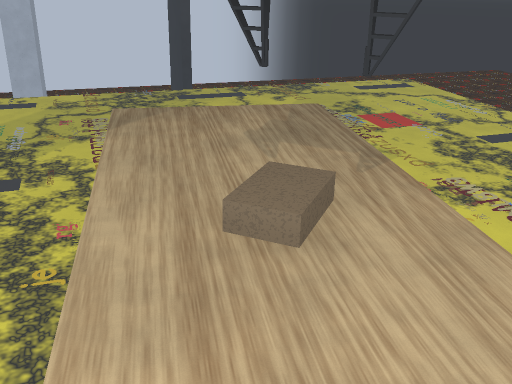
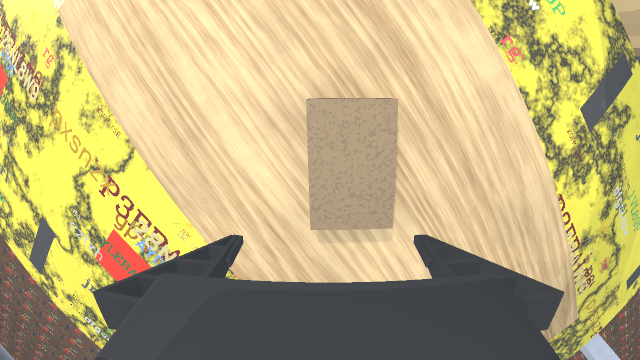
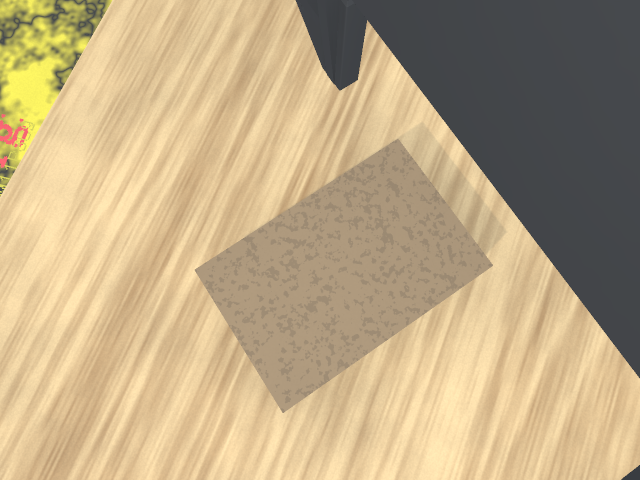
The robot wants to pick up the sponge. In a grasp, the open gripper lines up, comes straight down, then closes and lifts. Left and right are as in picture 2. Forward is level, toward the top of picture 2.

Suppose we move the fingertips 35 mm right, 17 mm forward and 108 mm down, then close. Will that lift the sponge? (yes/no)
no

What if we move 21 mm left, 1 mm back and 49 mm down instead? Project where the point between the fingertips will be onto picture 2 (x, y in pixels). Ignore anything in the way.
[293, 201]

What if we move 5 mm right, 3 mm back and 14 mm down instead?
[339, 232]

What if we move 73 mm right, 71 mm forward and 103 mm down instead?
[428, 82]

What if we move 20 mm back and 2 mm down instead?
[327, 275]

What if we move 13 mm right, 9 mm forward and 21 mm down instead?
[356, 204]

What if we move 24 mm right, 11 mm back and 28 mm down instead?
[372, 234]

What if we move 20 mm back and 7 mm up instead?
[327, 288]

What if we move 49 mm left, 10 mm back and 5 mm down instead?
[224, 251]
